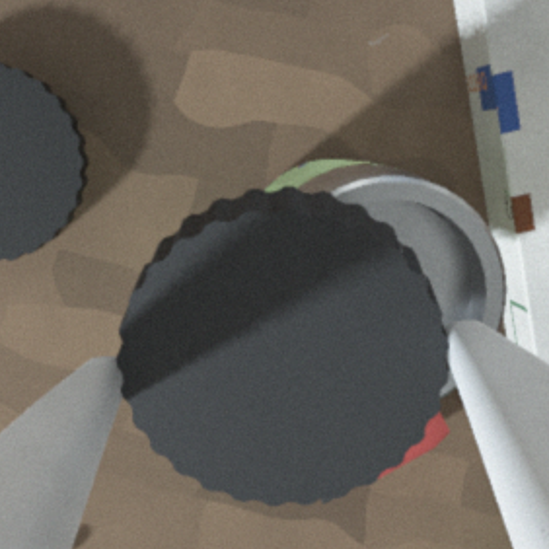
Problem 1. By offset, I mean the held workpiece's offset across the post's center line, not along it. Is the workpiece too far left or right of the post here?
left
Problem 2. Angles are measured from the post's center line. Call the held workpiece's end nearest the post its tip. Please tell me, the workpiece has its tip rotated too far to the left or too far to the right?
Too far to the right.
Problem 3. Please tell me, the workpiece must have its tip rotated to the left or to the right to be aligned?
To the left.
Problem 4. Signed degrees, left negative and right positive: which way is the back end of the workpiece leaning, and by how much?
-4°
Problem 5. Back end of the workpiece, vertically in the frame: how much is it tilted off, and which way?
13°, down
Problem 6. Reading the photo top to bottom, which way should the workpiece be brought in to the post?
Toward the top
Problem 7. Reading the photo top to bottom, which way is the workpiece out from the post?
Toward the bottom
